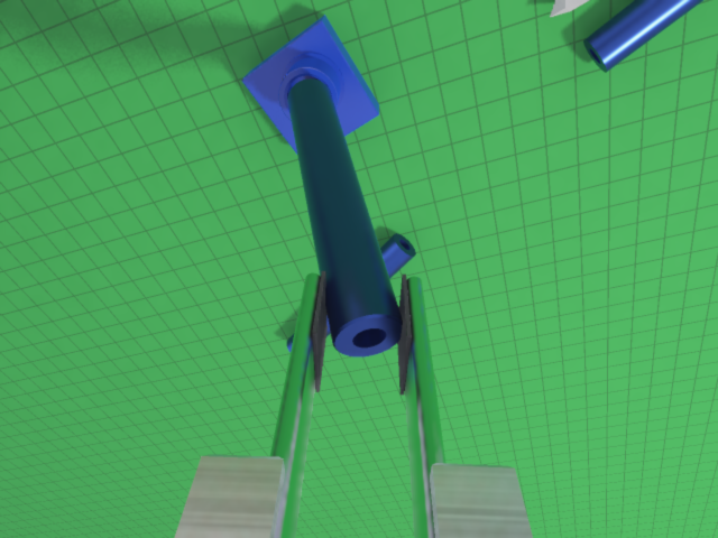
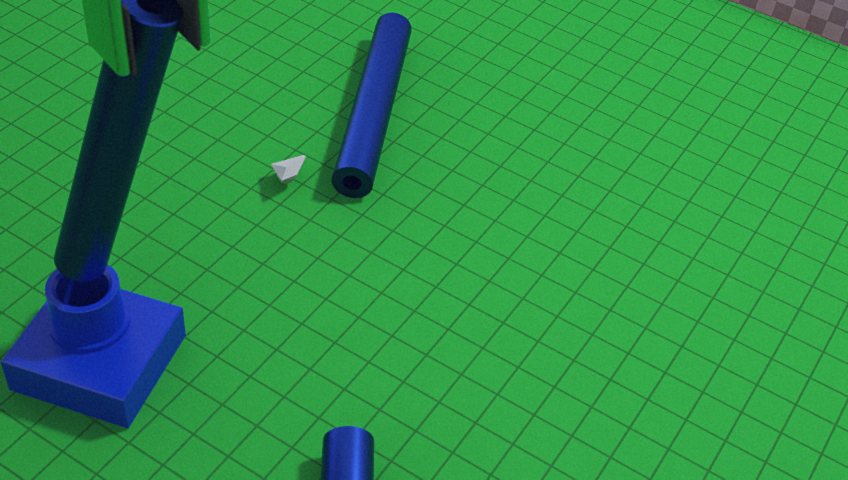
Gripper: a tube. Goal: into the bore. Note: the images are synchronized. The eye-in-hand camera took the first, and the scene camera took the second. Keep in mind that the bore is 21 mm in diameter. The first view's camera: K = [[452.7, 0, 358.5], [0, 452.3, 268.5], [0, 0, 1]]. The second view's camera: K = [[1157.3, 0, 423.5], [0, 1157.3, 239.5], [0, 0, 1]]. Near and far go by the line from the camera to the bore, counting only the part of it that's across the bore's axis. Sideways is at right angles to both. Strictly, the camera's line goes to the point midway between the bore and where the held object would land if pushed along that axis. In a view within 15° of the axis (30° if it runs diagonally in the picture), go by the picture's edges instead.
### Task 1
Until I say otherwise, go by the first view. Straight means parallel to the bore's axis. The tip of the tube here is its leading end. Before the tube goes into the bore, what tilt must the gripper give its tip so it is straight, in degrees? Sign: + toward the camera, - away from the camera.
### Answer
-6°

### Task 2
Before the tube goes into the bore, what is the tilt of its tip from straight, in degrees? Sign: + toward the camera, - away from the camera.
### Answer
+6°

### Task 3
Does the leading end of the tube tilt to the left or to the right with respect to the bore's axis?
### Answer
left

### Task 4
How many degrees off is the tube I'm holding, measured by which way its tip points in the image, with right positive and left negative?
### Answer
-17°

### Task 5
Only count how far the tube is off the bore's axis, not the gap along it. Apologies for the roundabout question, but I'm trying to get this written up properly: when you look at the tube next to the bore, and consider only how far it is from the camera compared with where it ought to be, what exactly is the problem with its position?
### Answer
It's too close to the camera
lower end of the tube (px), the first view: [309, 100]
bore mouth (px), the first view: [308, 99]
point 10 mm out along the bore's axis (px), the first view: [305, 105]
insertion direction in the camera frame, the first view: [0.03, -0.60, 0.80]
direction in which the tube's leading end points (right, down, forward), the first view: [-0.19, -0.74, 0.65]
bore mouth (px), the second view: [82, 284]
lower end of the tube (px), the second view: [80, 260]
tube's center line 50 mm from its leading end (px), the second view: [103, 177]
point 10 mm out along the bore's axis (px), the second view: [78, 268]
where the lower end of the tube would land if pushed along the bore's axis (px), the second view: [84, 278]
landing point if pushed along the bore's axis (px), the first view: [312, 93]
